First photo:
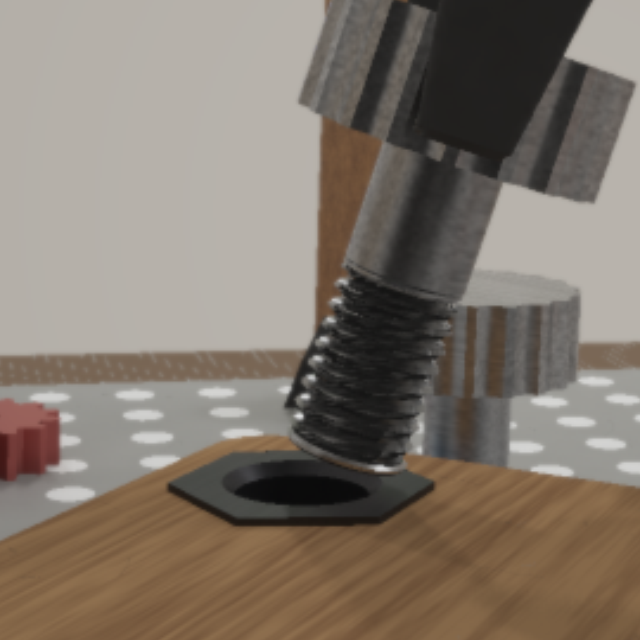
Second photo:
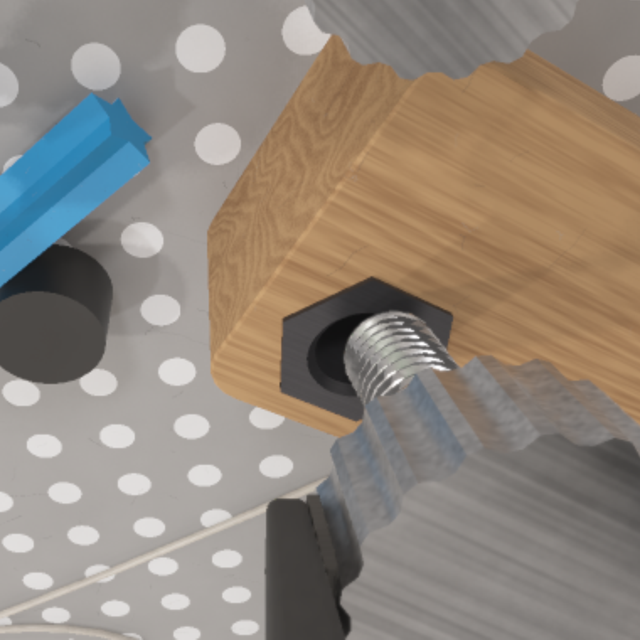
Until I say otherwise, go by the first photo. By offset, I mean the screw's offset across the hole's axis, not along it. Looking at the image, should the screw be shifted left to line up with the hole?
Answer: Yes
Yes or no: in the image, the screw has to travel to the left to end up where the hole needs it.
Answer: Yes
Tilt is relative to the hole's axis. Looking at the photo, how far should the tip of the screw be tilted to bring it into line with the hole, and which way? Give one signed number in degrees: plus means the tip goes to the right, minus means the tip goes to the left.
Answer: 16.5°
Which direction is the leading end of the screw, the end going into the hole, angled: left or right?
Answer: left
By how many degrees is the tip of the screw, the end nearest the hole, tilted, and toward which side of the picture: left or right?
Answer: 16.5° to the left
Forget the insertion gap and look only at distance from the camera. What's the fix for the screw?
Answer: Move it away from the camera.
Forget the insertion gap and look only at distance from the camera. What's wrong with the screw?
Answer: Too close to the camera.
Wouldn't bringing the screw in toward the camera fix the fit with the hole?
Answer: No
